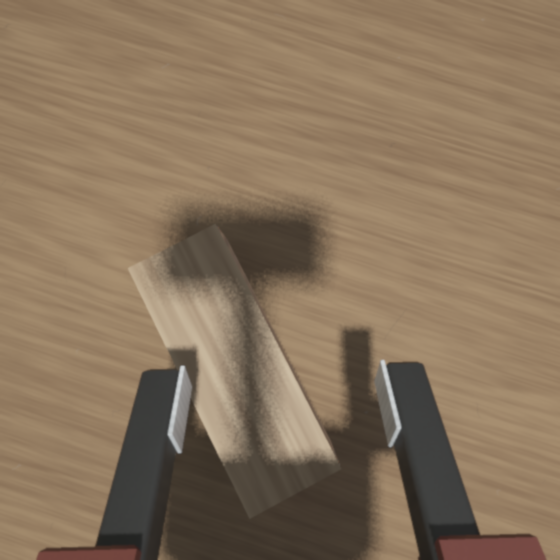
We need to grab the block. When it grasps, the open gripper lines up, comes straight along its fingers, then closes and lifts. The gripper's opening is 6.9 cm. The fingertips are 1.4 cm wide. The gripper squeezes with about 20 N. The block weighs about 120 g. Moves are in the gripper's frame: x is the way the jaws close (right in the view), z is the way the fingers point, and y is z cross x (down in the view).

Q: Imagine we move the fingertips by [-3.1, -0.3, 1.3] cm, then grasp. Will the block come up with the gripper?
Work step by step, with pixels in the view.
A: Open fingertips: [112, 344] and [291, 339]
Their height above the table: 6.0 cm
Way in: clear.
Between the pads: nothing. They close 2.2 cm to the side of it.
Answer: No.

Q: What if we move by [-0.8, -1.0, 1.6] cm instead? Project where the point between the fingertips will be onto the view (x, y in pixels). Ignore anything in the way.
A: [260, 321]

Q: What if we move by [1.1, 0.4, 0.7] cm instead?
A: [311, 362]
